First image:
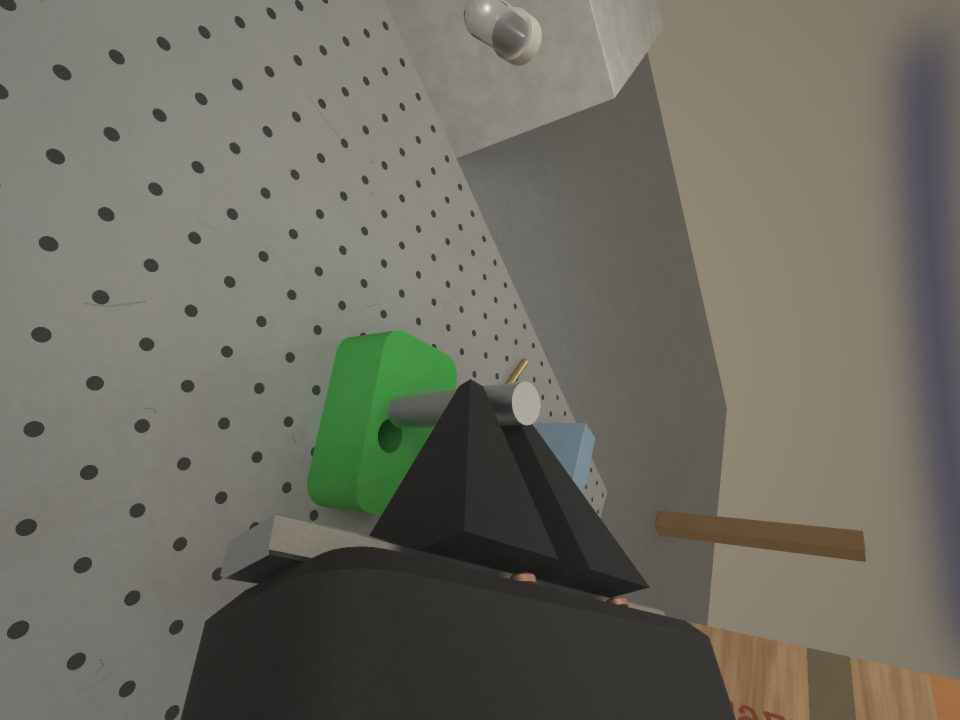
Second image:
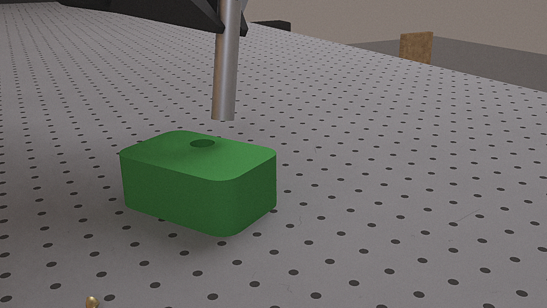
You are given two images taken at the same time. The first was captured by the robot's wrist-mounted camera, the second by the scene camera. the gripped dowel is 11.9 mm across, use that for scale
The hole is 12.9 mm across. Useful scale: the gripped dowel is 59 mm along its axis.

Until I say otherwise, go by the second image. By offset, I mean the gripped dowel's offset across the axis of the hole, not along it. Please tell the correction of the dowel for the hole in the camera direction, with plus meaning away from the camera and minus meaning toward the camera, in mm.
-1.6 mm
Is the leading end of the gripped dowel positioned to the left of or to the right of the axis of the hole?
Right
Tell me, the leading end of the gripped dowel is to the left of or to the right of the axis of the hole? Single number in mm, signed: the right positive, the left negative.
11.0
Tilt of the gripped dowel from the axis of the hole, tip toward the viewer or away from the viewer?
Toward
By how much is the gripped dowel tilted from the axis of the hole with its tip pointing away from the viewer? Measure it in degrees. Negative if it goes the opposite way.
-10
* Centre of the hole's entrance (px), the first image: (390, 435)
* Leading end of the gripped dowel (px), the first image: (401, 411)
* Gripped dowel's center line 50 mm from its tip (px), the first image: (503, 404)
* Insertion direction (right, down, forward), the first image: [-0.82, 0.07, 0.56]
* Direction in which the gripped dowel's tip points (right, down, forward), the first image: [-0.69, 0.11, 0.71]
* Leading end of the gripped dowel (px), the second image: (222, 119)
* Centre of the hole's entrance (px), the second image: (202, 143)
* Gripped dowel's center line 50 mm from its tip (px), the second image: (228, 19)
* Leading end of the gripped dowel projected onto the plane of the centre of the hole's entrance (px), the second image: (223, 141)
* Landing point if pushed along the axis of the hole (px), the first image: (378, 411)
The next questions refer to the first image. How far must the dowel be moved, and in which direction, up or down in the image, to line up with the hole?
9.1 mm down
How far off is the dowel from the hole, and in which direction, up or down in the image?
9.1 mm up
